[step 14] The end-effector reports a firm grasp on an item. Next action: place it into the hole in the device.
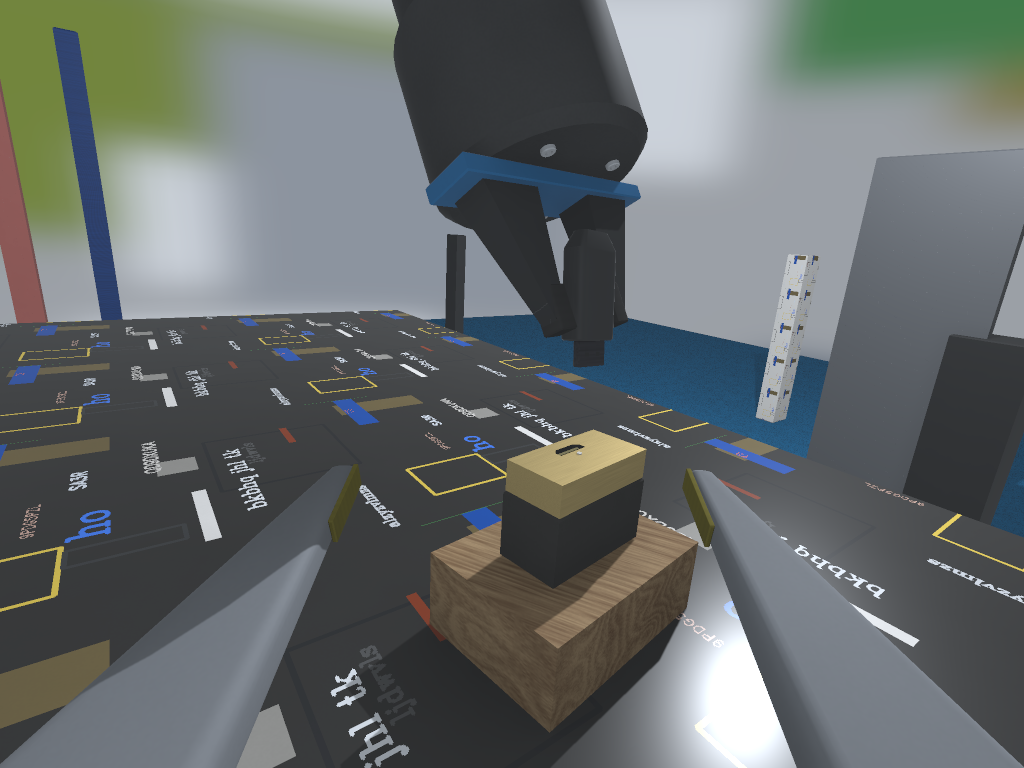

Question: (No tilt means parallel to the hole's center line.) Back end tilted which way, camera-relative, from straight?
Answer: Away from the camera.

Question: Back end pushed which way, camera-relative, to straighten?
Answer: Toward the camera.

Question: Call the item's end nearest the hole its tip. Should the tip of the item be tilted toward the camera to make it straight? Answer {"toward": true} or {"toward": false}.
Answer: {"toward": false}

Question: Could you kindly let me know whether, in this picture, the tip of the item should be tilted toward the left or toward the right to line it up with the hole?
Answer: The tip should be tilted toward the left.

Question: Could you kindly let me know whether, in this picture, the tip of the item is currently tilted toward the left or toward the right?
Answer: The tip is tilted toward the right.

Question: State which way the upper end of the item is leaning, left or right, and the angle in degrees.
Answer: Left, 4 degrees

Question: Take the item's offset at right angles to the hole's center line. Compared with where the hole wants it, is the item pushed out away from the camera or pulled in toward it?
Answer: Pulled in

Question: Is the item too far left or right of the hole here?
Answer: right

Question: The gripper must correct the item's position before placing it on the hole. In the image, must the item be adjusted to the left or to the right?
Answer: To the left

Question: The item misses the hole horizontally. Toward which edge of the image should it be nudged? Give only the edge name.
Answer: left
